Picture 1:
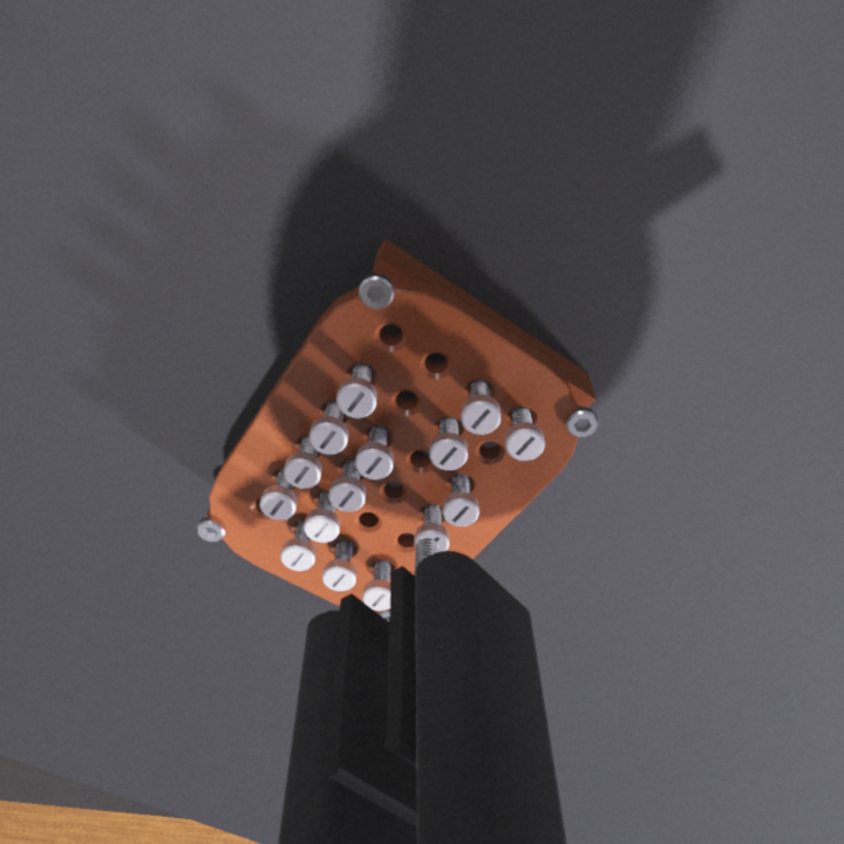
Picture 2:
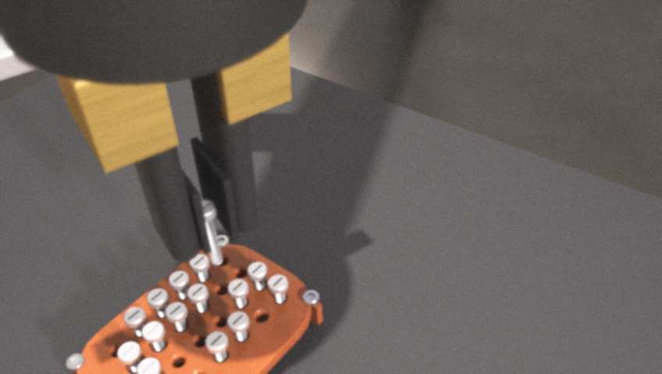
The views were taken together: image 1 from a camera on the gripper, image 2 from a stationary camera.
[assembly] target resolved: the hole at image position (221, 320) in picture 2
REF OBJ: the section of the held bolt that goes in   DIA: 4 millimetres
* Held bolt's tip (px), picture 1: (427,545)
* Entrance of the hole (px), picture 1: (420,461)
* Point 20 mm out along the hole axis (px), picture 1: (415,522)
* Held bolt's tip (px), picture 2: (217,260)
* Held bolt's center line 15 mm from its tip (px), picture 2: (209,231)
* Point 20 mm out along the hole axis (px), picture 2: (212,287)
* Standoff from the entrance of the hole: 30 mm
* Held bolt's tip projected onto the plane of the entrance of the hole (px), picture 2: (230,312)
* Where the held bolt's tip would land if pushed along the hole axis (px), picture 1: (432,447)

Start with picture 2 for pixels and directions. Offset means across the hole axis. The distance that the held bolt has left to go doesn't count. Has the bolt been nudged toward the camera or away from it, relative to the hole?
Away from it

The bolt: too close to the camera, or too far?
Too far

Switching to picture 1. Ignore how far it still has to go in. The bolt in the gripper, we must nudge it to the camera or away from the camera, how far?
Away from the camera, 4 mm.

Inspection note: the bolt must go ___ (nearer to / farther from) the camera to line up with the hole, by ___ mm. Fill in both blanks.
Farther from, 4 mm
